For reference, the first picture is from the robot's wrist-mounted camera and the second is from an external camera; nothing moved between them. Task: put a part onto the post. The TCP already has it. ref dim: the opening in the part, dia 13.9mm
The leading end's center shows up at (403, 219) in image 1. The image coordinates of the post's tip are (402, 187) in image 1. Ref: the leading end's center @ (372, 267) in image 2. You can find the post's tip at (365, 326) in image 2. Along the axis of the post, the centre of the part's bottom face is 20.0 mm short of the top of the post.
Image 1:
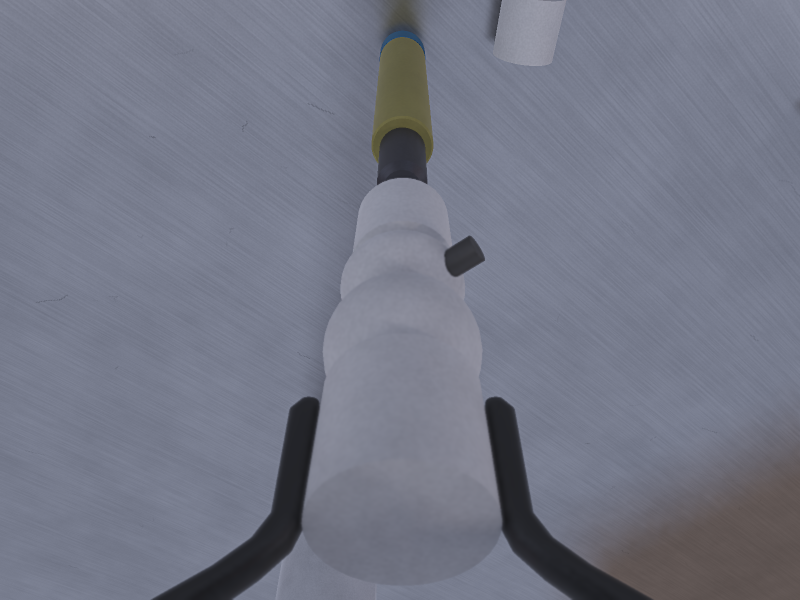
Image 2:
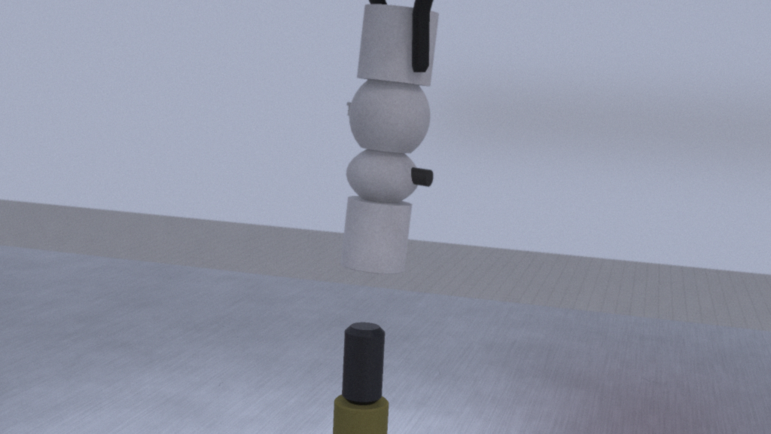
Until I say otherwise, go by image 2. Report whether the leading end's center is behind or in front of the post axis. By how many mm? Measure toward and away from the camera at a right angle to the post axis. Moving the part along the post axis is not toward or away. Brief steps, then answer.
Image 2: leading end at (372, 267), post at (365, 326)
Image 1: leading end at (403, 219), post at (402, 187)
Let g be the gap along the axis, d the offset away from image 2's camera, and s the offset to the right in image 2
s ≈ 1.5 mm
In image 2 it looks 19.4 mm out along the axis: 0.96 g + 0.26 d = 19.4
In image 1 it looks 0.2 mm across the axis (right is positive): -0.9 d + 0.44 s = 0.2
Solving: g = 20.1 mm, d = 0.5 mm
Final answer: behind, 0.5 mm

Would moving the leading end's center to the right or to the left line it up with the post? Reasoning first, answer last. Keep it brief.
Leading end at (372, 267), post at (365, 326)
Gap along the axis ≈ 20.0 mm
Pushed straight on, it lands at (369, 325)
Its miss has a component of 4.4 px to the right
Scale that way ≈ 2.98 px/mm
Offset = 4.4 / 2.98 = 1.5 mm
Final answer: left

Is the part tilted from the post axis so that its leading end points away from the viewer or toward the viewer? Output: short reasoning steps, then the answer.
If it were straight, the part would be seen about 78° from end-on
It's seen about 80° from end-on
Its back end leans 80 - 78 = 2° away from the viewer, so its leading end points toward the viewer
Final answer: toward

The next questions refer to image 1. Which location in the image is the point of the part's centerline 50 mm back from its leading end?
(402, 350)

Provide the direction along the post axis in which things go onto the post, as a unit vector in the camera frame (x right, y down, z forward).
[0.00, -0.61, 0.79]

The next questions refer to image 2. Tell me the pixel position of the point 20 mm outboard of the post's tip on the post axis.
(367, 267)

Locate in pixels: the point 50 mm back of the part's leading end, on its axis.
(389, 117)

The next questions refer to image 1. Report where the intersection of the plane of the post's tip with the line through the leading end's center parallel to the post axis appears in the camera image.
(403, 181)
